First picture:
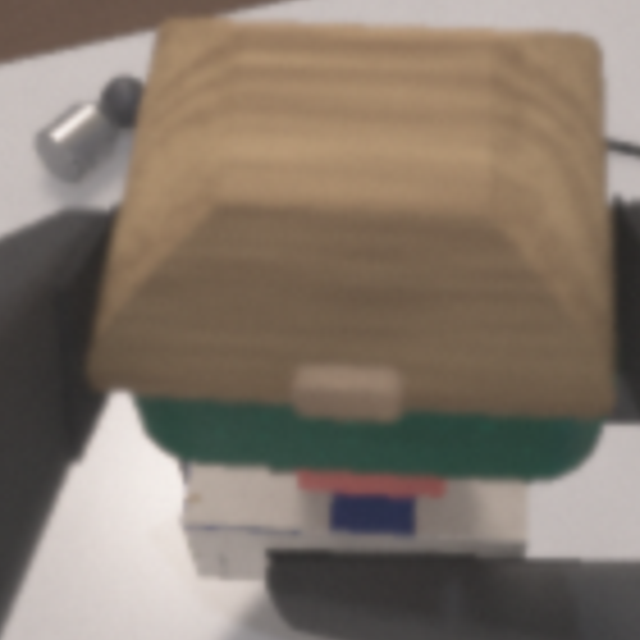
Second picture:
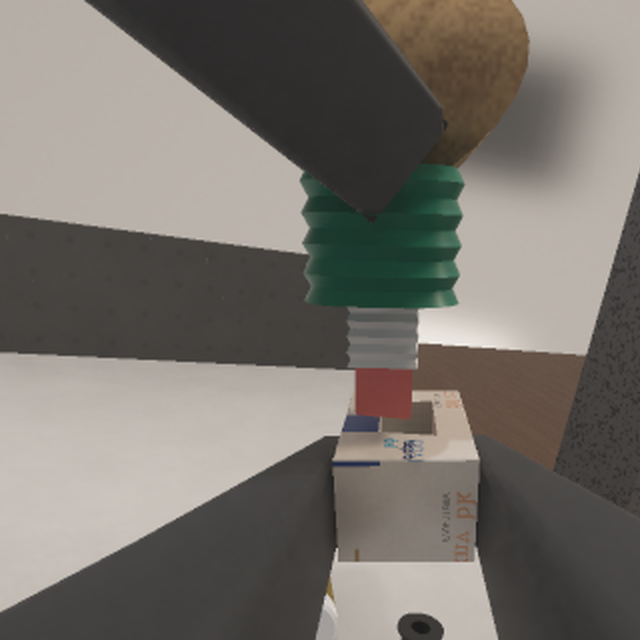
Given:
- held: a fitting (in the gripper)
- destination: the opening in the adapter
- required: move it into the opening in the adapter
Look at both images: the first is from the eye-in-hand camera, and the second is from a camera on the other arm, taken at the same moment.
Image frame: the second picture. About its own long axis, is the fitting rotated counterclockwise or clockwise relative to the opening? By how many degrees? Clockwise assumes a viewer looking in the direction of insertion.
clockwise, 1 degree

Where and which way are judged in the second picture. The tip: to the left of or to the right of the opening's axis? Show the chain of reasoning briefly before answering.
Tip at x=385, y=403, opening at x=407, y=416
Gap along the axis ≈ 3.3 mm
Pushed straight in, it lands at x=385, y=422
Its miss has a component of 21.9 px left
Scale that way ≈ 6.14 px/mm
Offset = 21.9 / 6.14 = 3.6 mm
=> left

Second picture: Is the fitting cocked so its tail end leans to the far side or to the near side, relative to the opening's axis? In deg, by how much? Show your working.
Tip at x=385, y=403
50 mm back along its center line: x=388, y=15
If it were straight, that would be at x=378, y=13
The difference has a component of 1.7 px to the far side
At about 2.51 px/mm, that's 1.7 / 2.51 = 0.7 mm
Its tail end leans asin(0.7 / 50) = 1° that way, so its tip points to the near side
=> far side, 1 degree

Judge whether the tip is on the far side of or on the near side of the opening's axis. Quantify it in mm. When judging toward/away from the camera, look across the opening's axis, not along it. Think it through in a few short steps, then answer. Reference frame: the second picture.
The second picture: tip at x=385, y=403, opening at x=407, y=416
The first picture: tip at x=374, y=457, opening at x=345, y=437
Let g be the gap along the axis, d the offset away from the second picture's camera, and s the offset to the right in the second picture
s ≈ -3.6 mm
In the second picture it looks 2.2 mm out along the axis: 0.95 g + 0.31 d + 0.01 s = 2.2
In the first picture it looks 2.7 mm across the axis (right is positive): -1.0 d + 0.1 s = 2.7
Solving: g = 3.4 mm, d = -3.1 mm
=> near side, 3.1 mm

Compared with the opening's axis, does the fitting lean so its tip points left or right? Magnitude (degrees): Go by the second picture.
left, 1 degree
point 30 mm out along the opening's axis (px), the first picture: x=337, y=287
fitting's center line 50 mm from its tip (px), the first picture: x=361, y=142
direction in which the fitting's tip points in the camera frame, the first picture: [0.02, 0.54, 0.84]
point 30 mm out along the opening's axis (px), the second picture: x=406, y=218
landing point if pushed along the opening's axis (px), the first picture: x=374, y=470

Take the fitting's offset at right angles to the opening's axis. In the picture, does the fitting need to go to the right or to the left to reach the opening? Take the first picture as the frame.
It needs to go to the left.

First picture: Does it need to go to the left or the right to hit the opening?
left
